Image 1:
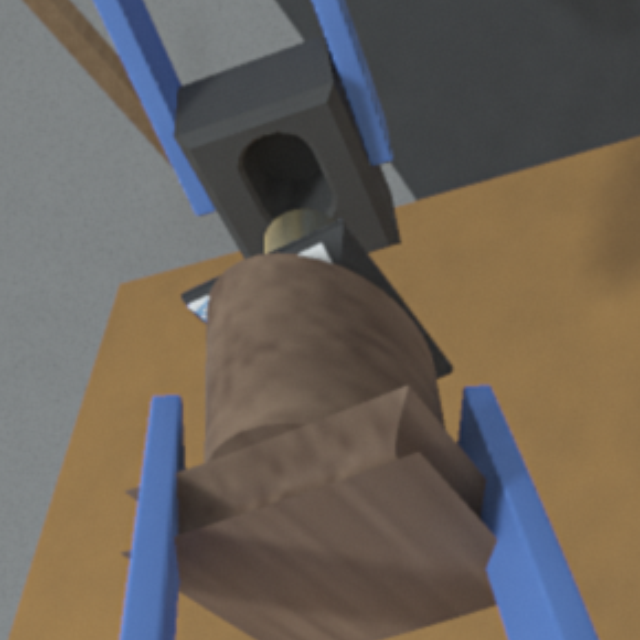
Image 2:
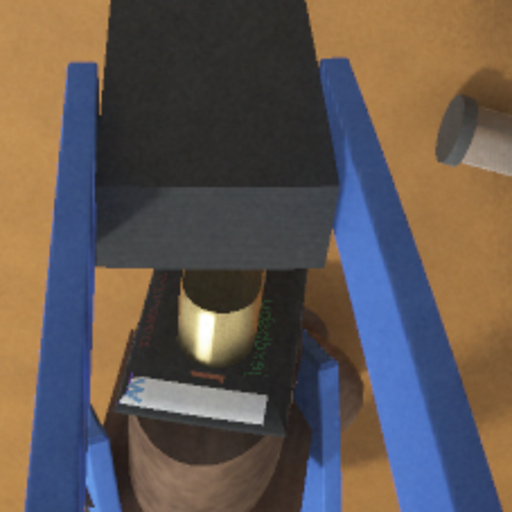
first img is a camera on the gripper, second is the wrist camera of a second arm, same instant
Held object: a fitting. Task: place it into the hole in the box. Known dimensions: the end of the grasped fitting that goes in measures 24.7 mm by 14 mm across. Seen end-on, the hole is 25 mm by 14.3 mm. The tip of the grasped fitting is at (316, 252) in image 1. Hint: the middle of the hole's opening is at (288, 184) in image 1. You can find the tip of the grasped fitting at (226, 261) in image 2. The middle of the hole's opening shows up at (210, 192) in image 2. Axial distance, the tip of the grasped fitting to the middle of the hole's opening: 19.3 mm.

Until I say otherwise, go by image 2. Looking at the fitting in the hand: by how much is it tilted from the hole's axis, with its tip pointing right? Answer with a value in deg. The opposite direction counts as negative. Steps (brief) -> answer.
Tip at (226, 261)
50 mm back along its center line: (209, 412)
If it were straight, that would be at (209, 412)
The difference has a component of 0.0 px right
At about 4.82 px/mm, that's 0.0 / 4.82 = 0.0 mm
Its rear end leans asin(0.0 / 50) = 0° that way
Final answer: 0
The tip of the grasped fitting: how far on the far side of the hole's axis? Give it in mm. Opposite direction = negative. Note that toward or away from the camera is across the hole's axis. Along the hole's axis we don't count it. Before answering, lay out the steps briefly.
Image 2: tip at (226, 261), hole at (210, 192)
Image 1: tip at (316, 252), hole at (288, 184)
Let g be the gap along the axis, d the offset away from image 2's camera, and s the offset to the right in image 2
s ≈ 3.5 mm
In image 2 it looks 11.9 mm out along the axis: 0.7 g - 0.71 d + 0.01 s = 11.9
In image 1 it looks 13.1 mm out along the axis: 0.64 g + 0.71 d - 0.29 s = 13.1
Solving: g = 19.4 mm, d = 2.4 mm
Final answer: 2.4
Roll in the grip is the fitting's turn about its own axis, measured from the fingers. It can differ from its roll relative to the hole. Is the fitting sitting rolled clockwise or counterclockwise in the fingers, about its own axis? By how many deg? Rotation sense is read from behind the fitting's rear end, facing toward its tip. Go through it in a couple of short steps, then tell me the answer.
Across its tip, its midline runs from (188, 256) to (264, 266)
Square in the fingers, that would run from (190, 271) to (261, 250)
So it's rolled about 32° counterclockwise
Final answer: 32° counterclockwise
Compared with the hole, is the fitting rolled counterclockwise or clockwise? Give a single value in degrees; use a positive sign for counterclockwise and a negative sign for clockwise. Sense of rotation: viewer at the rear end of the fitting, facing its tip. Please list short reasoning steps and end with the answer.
Across its tip, its midline runs from (188, 256) to (264, 266)
Matched to the hole, that would run from (187, 261) to (264, 261)
So it's rolled about 10° counterclockwise
Final answer: 10
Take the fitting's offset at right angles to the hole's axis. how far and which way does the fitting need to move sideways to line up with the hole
3.5 mm left
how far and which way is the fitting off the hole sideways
3.5 mm right
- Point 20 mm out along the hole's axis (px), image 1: (294, 253)
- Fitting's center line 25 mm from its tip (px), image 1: (327, 355)
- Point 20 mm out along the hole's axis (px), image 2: (204, 272)
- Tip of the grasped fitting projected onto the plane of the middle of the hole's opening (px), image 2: (233, 183)
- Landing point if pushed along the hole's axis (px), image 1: (309, 185)
